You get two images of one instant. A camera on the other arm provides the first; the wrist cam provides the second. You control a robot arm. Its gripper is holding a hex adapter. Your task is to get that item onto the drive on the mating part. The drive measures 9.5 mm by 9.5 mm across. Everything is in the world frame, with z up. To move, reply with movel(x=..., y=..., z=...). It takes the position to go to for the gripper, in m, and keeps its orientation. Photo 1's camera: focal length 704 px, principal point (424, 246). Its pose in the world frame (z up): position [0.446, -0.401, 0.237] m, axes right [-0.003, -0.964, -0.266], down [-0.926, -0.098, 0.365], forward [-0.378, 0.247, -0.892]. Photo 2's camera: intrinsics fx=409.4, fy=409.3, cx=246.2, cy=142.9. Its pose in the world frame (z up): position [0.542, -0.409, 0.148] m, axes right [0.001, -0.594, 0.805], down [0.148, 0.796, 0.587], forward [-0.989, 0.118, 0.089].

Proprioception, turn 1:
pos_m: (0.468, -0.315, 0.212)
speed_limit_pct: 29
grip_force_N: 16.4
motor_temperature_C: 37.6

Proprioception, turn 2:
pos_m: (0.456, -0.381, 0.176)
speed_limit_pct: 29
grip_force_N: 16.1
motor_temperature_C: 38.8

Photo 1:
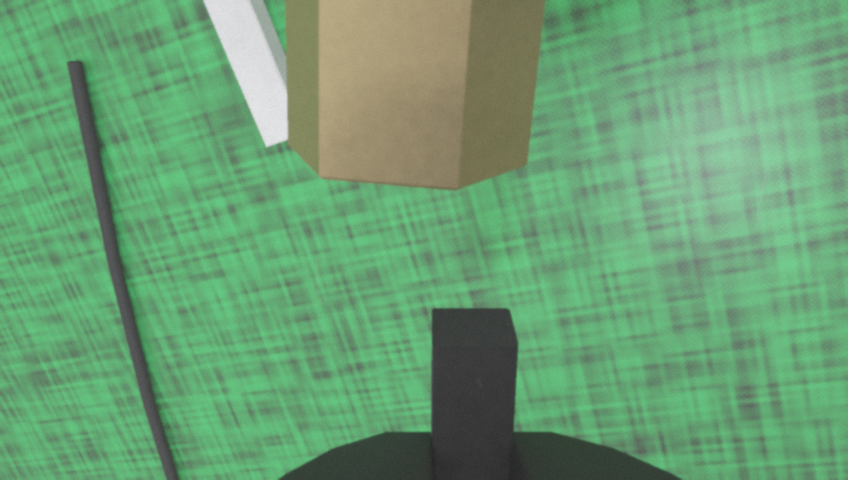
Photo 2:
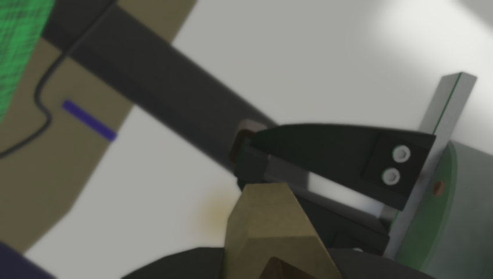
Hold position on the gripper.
movel(x=0.456, y=-0.381, z=0.176)
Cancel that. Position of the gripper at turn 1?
(0.468, -0.315, 0.212)
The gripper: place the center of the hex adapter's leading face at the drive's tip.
movel(x=0.434, y=-0.386, z=0.167)
